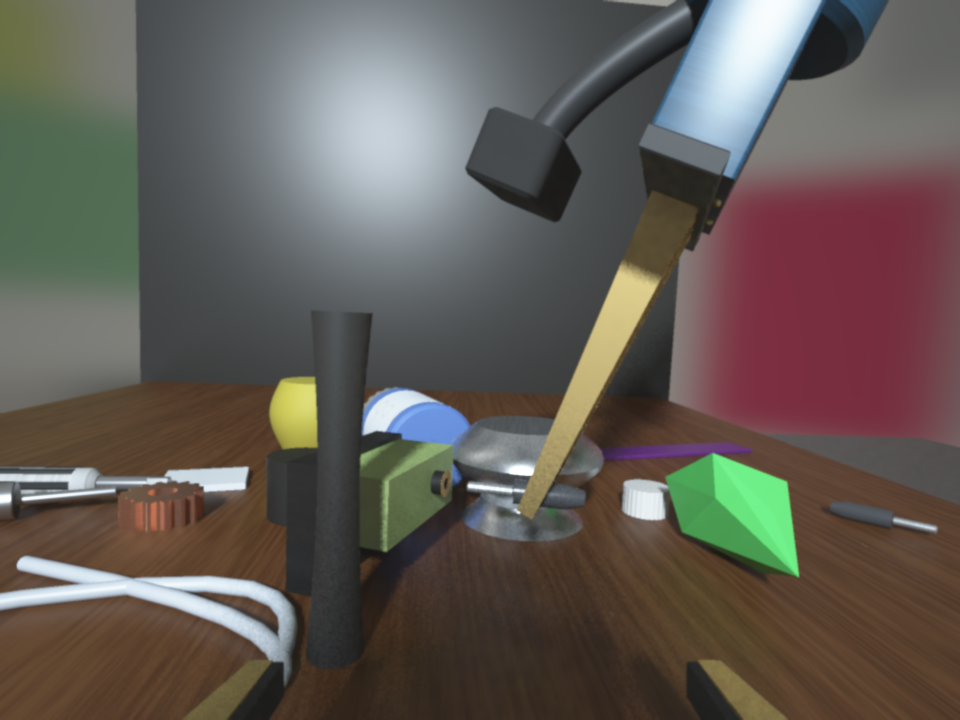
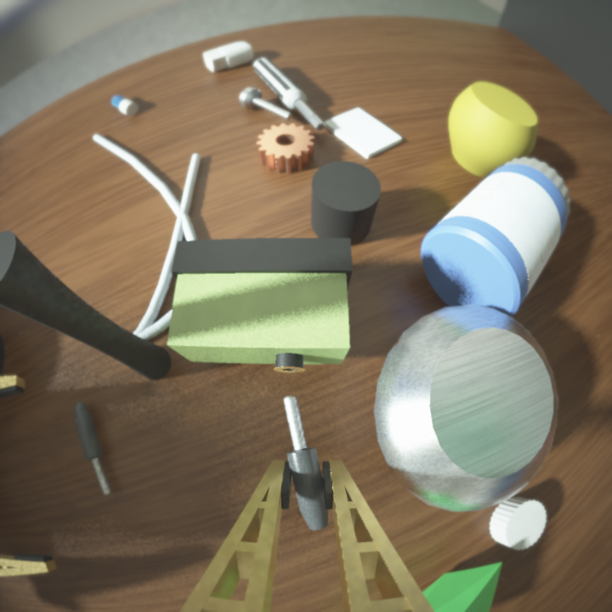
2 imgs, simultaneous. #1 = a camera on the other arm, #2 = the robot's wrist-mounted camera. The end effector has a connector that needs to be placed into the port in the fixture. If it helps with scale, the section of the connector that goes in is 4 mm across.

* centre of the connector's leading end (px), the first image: (467, 486)

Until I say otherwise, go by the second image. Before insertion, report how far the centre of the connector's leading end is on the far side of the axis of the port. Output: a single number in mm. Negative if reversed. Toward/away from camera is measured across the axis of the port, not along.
0
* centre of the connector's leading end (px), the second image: (289, 396)
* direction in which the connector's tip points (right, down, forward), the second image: [-0.21, -0.92, 0.34]
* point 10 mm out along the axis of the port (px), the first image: (469, 487)

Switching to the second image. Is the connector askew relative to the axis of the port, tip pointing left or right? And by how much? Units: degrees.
left, 12.4°
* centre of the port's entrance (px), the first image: (445, 483)
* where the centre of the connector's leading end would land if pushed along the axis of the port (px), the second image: (289, 369)
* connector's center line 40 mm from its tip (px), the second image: (315, 513)
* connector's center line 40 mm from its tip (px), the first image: (571, 497)
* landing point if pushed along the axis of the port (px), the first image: (446, 483)

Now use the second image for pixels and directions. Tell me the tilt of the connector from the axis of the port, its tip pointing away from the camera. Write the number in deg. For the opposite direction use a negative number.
-1.5

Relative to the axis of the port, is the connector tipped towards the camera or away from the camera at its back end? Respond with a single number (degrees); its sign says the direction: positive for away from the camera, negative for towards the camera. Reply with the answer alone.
1.5
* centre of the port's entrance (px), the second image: (289, 369)

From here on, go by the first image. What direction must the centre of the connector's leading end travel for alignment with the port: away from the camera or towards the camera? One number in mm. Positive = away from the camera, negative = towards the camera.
0
